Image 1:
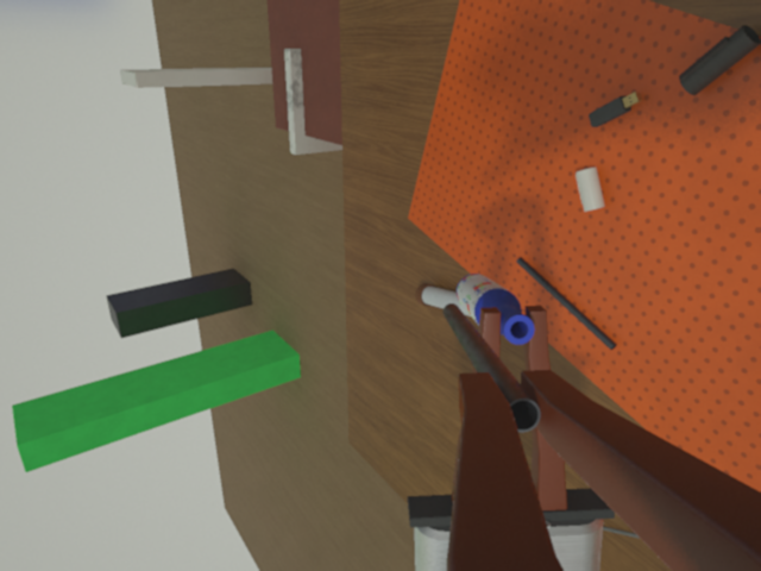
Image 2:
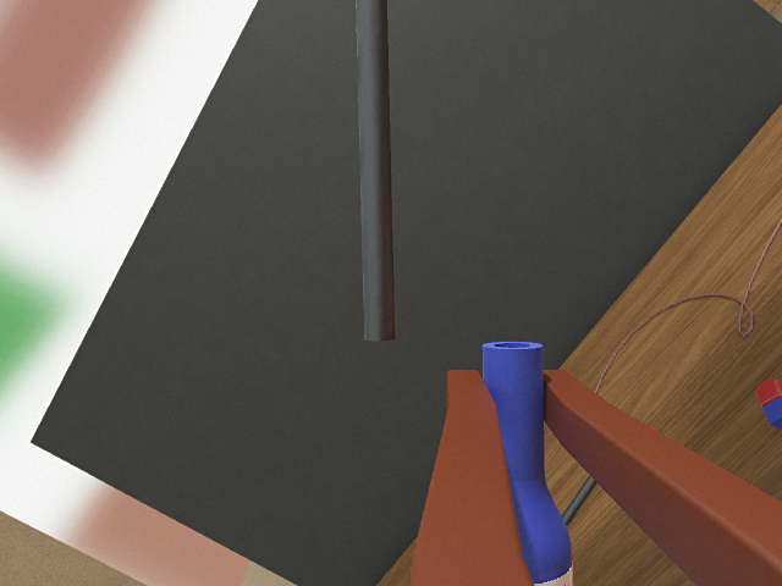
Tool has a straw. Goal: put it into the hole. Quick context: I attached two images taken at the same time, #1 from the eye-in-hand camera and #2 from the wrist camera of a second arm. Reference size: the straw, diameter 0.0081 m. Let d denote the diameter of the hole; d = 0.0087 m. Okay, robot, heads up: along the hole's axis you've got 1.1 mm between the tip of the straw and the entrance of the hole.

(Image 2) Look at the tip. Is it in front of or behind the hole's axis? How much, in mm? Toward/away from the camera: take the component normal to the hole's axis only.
7.3 mm behind
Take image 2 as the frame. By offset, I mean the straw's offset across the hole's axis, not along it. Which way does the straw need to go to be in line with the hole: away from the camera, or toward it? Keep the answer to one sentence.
It needs to go toward the camera.
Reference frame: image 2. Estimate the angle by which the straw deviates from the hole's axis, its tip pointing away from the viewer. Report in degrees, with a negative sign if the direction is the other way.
0
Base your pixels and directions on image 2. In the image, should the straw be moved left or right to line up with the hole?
Right
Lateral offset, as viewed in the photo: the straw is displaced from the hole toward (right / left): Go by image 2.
Left
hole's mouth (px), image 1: (519, 329)
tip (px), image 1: (451, 311)
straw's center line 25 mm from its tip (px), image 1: (458, 321)
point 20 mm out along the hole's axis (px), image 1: (530, 339)
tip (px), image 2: (379, 339)
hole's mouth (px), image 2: (512, 345)
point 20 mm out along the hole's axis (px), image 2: (510, 263)
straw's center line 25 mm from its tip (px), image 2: (377, 243)
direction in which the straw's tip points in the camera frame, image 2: [0.02, 1.00, 0.03]
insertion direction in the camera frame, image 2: [0.02, 1.00, 0.03]
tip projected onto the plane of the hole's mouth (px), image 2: (379, 343)
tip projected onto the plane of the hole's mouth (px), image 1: (451, 311)
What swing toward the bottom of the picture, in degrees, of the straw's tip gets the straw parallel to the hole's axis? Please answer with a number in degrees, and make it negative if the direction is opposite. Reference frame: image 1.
0
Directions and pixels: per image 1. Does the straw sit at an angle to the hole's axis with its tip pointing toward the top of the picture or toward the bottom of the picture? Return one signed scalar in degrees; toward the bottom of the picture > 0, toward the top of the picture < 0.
0
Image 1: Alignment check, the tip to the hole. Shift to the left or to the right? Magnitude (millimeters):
32.9 mm right
